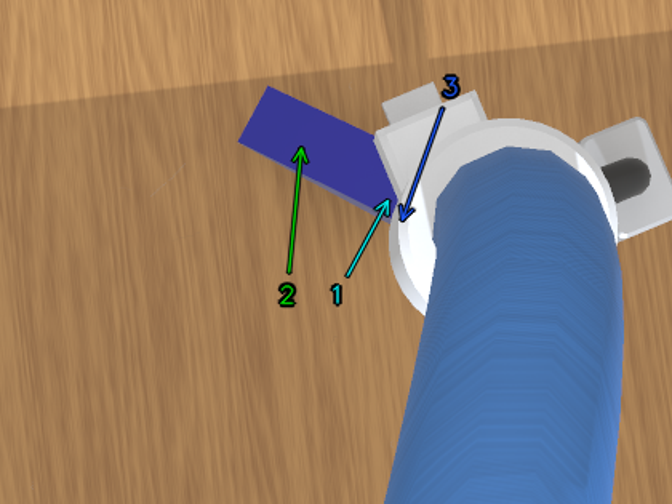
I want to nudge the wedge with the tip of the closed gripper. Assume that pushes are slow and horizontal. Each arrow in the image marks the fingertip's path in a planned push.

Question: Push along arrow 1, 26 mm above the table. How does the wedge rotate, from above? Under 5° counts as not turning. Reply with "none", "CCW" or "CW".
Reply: CCW
